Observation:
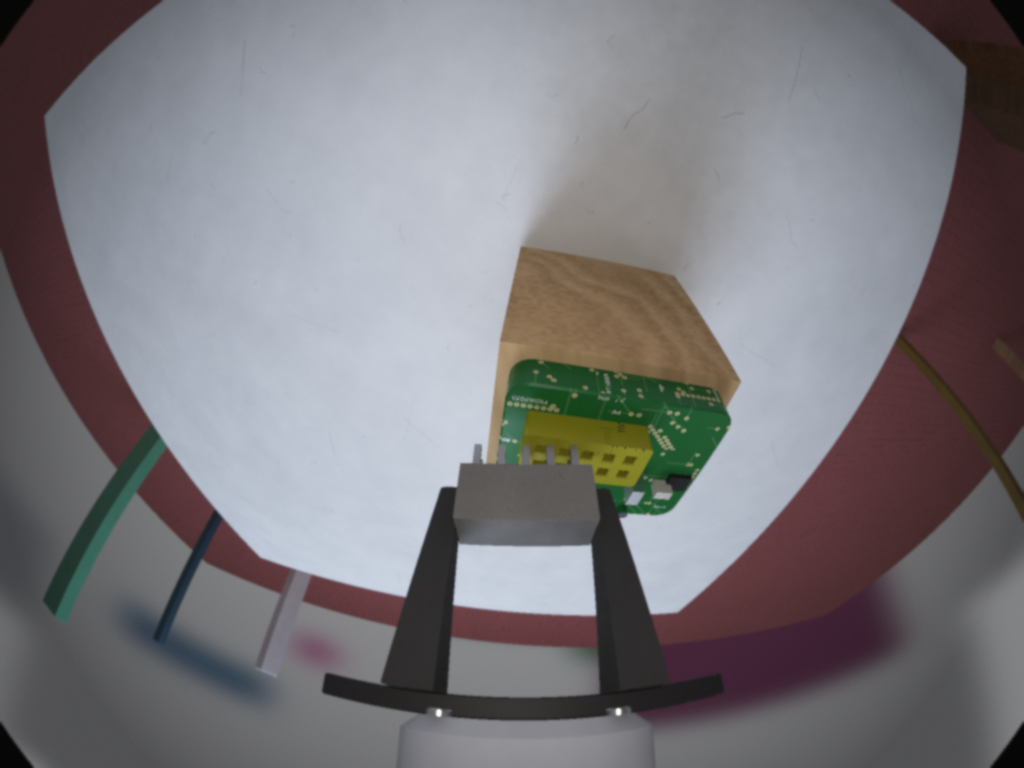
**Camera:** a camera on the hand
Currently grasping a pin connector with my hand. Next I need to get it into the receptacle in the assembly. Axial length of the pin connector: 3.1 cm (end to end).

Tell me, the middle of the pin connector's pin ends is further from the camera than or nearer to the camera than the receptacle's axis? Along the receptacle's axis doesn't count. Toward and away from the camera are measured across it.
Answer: Nearer

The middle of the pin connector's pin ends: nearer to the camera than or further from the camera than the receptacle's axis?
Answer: Nearer

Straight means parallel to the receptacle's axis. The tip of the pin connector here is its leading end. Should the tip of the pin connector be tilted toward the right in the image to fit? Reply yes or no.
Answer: yes

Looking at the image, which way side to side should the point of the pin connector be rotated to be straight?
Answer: Right

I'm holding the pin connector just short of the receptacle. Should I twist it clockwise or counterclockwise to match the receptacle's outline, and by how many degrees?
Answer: Clockwise, 6 degrees.

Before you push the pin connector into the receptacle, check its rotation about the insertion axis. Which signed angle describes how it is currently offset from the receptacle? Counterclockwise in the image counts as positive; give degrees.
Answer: +6°

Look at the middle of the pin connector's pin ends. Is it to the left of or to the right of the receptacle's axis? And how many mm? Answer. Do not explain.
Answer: Left, 20.6 mm

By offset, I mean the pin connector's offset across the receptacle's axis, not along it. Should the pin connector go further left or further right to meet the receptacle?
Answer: right

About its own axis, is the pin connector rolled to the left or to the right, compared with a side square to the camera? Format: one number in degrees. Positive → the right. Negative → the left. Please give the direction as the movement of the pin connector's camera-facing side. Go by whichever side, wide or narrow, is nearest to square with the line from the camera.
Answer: +2

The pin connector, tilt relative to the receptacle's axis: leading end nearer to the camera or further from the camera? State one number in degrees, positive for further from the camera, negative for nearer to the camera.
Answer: -1
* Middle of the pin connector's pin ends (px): [525, 454]
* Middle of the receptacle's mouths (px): [584, 463]
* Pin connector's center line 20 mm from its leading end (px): [525, 503]
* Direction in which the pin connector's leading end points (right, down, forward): [0.02, -0.63, 0.77]
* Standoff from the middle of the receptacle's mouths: 1.4 mm
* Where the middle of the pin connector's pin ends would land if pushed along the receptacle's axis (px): [525, 451]
